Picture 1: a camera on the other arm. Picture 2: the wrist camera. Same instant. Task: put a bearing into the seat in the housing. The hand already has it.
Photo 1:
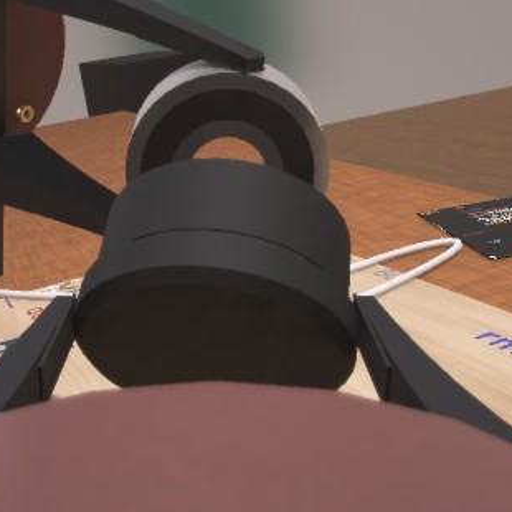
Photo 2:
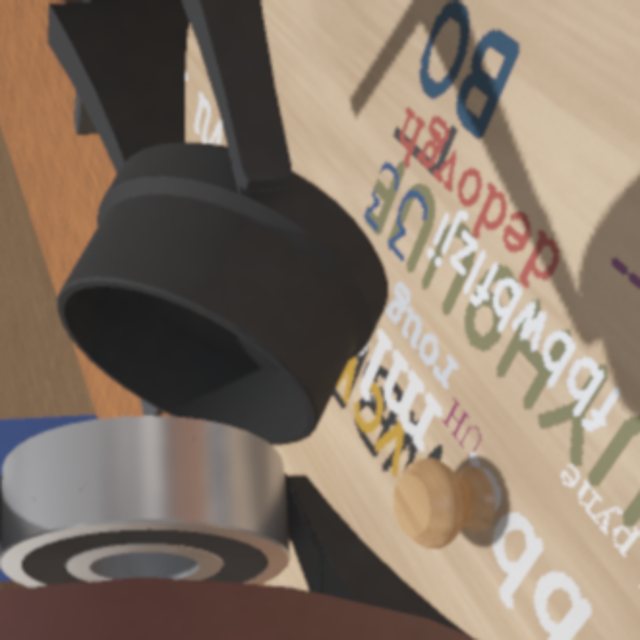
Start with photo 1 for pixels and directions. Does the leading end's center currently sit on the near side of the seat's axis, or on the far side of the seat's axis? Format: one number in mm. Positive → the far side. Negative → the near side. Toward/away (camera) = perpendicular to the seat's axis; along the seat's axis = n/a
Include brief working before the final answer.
Photo 1: leading end at [227, 174], seat at [228, 240]
Photo 2: leading end at [143, 474], seat at [182, 370]
Let g be the gap along the axis, d the offset away from photo 1's camera, and s the offset to the right in photo 1
s ≈ -2.0 mm
In photo 1 it looks 12.5 mm out along the axis: 0.79 g - 0.61 d - 0.01 s = 12.5
In photo 2 it looks 2.1 mm across the axis (right is positive): 0.99 d + 0.16 s = 2.1
Solving: g = 17.7 mm, d = 2.4 mm
So: +2.4

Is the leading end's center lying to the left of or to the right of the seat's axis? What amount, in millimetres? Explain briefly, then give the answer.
Leading end at [227, 174], seat at [228, 240]
Gap along the axis ≈ 17.6 mm
Pushed straight in, it lands at [216, 247]
Its miss has a component of 11.5 px left
Scale that way ≈ 5.65 px/mm
Offset = 11.5 / 5.65 = 2.0 mm
So: 2.0 mm left

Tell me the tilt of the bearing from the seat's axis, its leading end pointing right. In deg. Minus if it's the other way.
+4

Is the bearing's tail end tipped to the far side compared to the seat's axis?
yes

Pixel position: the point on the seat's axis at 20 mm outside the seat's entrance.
[240, 158]

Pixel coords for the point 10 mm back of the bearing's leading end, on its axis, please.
[226, 156]

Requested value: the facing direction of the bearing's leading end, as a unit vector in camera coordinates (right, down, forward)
[0.00, 0.46, -0.89]

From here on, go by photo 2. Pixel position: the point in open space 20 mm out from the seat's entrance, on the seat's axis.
[120, 486]

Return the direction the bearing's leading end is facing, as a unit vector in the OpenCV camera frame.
[0.00, -0.93, 0.38]

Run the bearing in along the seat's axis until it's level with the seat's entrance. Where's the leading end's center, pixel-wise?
[197, 371]
